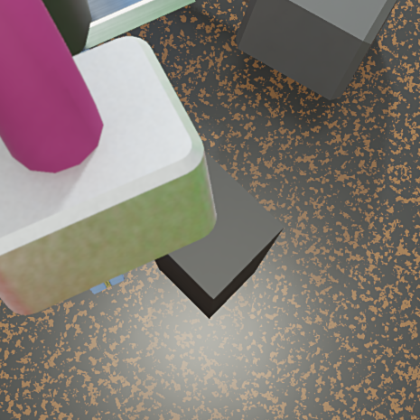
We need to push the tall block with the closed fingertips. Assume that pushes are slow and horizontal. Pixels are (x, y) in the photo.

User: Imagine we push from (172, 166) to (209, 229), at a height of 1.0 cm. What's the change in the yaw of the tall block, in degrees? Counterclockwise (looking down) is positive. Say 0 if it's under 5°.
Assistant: -17
